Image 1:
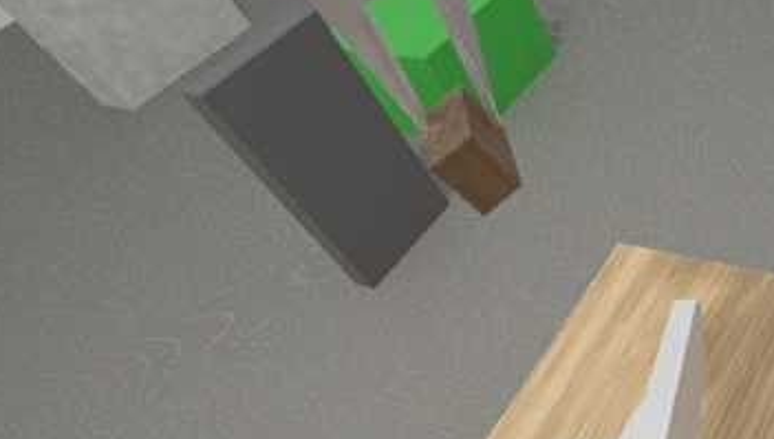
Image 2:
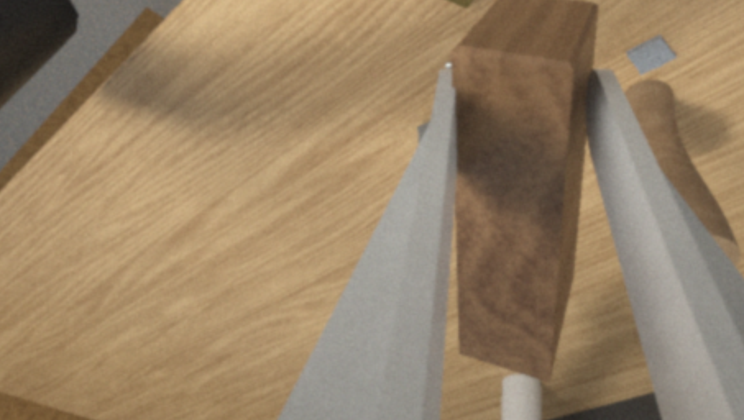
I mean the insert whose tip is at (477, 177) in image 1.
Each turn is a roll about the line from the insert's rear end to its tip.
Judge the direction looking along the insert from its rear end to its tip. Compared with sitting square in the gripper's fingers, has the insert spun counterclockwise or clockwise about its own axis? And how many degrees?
18° clockwise
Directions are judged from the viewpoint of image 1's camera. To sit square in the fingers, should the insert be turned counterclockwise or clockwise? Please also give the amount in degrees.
18° clockwise
